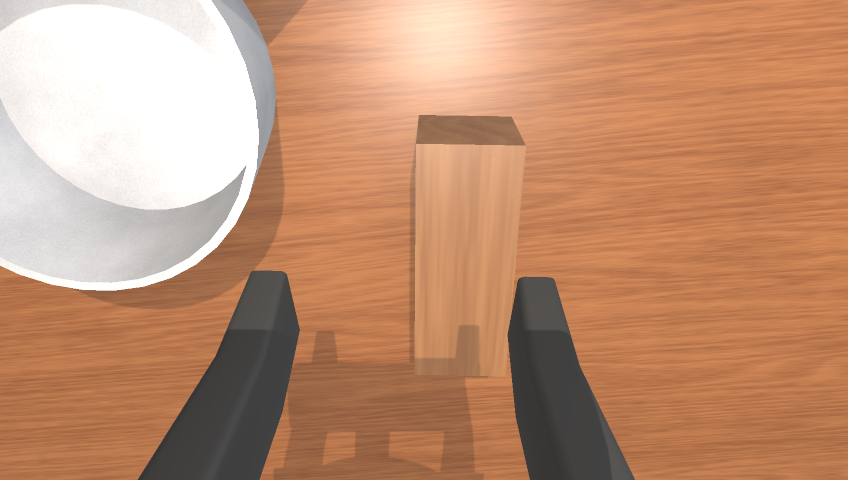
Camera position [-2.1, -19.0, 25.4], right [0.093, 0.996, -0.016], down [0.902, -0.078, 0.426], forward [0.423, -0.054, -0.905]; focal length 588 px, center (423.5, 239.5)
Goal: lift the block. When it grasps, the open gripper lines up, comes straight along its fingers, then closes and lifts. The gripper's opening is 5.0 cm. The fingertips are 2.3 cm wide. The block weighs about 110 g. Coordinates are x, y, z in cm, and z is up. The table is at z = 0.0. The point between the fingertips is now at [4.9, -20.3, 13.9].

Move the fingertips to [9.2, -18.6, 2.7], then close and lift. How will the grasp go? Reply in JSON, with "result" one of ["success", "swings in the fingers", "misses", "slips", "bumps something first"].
{"result": "success"}

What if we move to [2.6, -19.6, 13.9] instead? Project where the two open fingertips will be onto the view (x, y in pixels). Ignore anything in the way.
[305, 211] and [541, 217]

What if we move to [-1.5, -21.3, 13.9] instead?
[177, 14] and [447, 19]

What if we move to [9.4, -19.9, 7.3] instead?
[367, 315] and [505, 319]

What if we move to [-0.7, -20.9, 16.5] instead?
[147, 75] and [482, 82]

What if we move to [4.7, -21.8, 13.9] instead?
[226, 300] and [445, 305]

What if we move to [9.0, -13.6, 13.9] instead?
[584, 425] and [783, 430]
